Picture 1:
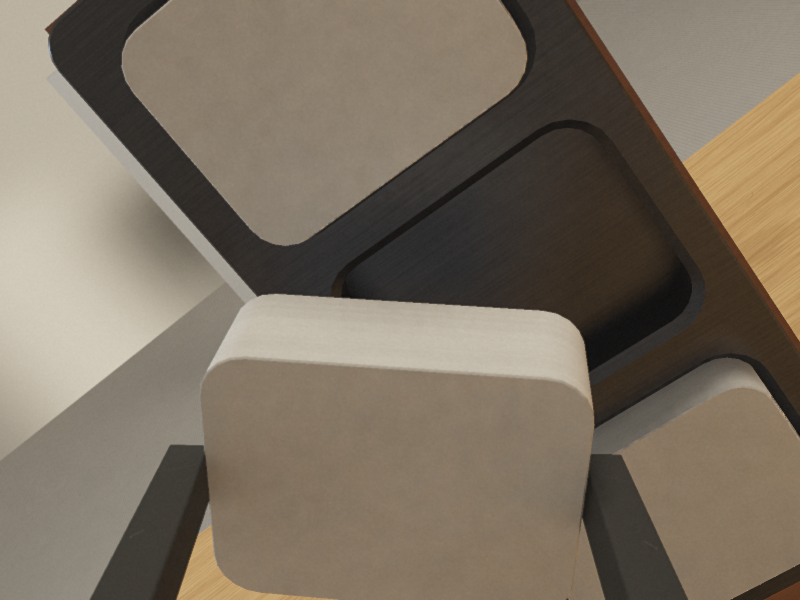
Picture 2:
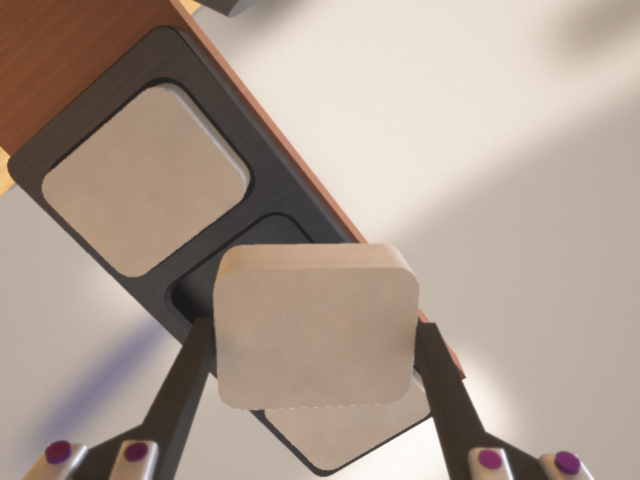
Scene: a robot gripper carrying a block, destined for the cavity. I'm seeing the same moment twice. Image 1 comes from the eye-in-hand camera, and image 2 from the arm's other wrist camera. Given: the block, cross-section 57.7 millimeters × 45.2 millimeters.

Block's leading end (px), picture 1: (405, 419)
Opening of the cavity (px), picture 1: (516, 298)
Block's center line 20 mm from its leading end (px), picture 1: (392, 492)
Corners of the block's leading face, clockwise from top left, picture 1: (231, 290), (589, 313), (562, 535), (247, 509)
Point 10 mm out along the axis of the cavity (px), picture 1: (520, 320)
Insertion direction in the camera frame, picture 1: [0.03, -0.41, 0.91]
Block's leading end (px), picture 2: (312, 309)
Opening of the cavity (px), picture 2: (258, 298)
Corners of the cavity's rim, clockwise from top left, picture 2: (160, 297), (280, 208), (354, 298), (239, 375)
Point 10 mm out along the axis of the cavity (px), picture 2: (255, 311)
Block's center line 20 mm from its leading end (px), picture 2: (317, 340)
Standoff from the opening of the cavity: 27.6 mm
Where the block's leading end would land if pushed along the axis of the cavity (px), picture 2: (312, 272)
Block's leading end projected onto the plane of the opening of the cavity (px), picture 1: (408, 346)
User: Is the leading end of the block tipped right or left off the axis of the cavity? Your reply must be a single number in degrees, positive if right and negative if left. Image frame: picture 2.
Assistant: -4
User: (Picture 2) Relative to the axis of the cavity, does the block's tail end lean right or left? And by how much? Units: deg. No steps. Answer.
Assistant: Right, 4°
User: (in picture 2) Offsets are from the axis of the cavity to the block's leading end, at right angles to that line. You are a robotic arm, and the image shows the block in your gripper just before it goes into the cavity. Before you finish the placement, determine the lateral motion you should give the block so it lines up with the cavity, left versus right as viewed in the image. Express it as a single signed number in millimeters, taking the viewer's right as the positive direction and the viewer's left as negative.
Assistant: -19.3 mm
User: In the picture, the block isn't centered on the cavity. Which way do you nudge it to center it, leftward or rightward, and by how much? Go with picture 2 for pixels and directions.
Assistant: Leftward, 19.3 mm
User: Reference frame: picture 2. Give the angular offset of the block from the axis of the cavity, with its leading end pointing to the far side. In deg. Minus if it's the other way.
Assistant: 4
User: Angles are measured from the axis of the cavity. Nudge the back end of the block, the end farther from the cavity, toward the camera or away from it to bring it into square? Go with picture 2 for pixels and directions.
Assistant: Away from it
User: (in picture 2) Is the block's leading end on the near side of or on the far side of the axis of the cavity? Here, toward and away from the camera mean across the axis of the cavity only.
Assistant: Near side
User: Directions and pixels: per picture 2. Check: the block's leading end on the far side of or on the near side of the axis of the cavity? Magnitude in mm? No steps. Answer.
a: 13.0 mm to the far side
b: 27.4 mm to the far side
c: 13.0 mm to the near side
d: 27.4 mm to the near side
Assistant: c
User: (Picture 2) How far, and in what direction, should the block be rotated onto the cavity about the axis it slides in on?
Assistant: 38 degrees counterclockwise
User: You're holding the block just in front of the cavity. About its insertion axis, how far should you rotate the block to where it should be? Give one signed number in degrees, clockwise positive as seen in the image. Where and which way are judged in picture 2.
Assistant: -38°
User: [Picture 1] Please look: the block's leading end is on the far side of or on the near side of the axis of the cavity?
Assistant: Far side
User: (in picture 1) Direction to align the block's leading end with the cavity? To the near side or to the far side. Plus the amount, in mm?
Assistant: Near side, 8.9 mm
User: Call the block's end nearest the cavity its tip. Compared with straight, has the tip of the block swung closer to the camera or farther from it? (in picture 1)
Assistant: closer
